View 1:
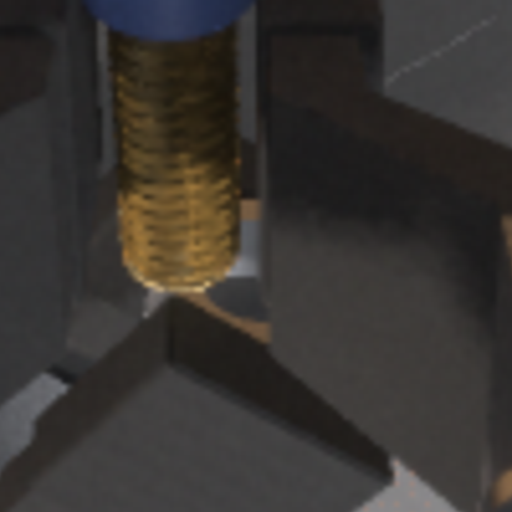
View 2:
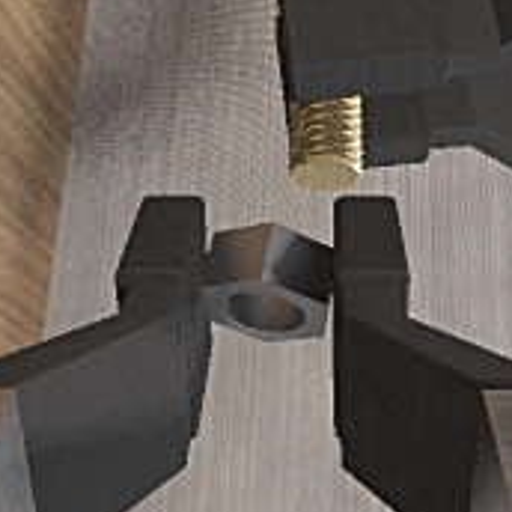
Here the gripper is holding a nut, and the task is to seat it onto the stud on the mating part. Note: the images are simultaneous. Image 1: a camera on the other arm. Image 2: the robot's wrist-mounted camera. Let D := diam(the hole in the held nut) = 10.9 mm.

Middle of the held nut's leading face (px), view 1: (256, 269)
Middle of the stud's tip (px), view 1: (181, 251)
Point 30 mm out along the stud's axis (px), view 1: (191, 485)
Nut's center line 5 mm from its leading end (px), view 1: (249, 302)
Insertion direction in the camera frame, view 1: [-0.01, -0.82, -0.57]
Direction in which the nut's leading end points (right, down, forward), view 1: [0.13, -0.72, -0.68]
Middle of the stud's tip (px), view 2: (325, 176)
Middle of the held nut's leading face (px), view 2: (275, 256)
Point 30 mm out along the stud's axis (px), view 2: (326, 401)
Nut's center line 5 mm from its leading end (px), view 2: (268, 289)
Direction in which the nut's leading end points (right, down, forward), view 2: [0.15, -0.85, 0.51]
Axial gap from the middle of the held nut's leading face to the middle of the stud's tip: 9 mm
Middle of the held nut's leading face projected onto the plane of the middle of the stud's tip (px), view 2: (276, 196)
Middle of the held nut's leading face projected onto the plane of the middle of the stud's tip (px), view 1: (256, 194)

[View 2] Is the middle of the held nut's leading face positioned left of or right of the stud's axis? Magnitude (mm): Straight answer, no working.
Left, 7 mm

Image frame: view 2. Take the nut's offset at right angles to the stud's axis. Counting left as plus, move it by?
-7 mm

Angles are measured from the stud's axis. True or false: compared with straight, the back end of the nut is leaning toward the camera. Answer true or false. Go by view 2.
true

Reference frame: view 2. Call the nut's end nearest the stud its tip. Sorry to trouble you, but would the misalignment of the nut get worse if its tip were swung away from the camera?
Yes

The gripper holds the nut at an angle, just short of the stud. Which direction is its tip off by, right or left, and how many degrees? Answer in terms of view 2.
Right, 8.8 degrees

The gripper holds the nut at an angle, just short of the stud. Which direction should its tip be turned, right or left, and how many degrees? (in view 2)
Left, 8.8 degrees

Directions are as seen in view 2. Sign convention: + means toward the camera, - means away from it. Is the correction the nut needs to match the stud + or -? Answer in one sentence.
The correction is +.
